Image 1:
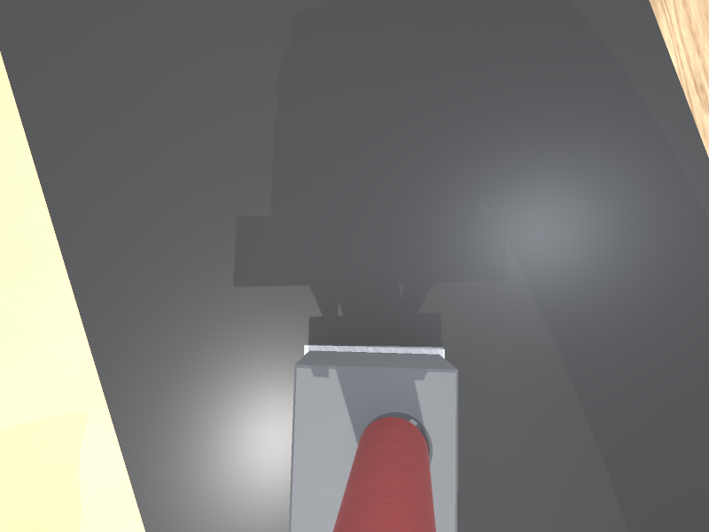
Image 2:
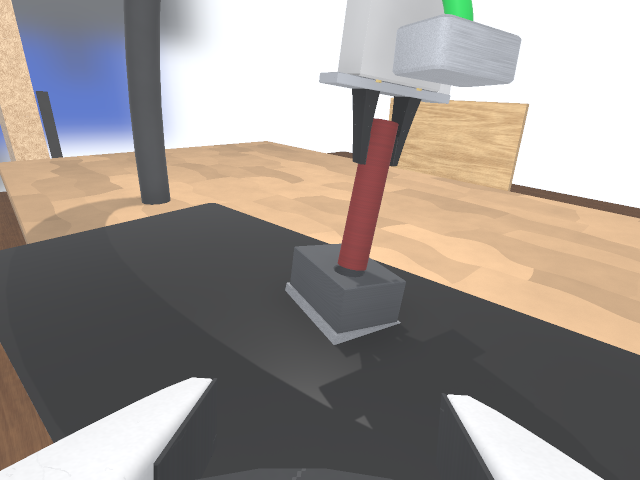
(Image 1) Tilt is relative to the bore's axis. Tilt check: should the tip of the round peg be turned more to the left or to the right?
left
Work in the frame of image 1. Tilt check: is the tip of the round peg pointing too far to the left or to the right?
right
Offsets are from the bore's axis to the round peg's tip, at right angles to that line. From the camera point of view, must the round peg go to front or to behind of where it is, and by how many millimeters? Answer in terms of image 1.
To behind, 1.2 mm
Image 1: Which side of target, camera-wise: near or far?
Near.
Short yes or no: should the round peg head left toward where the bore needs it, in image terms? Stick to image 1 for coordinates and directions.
No
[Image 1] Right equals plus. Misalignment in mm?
-1.0 mm
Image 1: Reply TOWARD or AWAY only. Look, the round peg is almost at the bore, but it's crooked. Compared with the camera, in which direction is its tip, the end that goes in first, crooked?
TOWARD
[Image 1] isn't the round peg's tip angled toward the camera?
yes
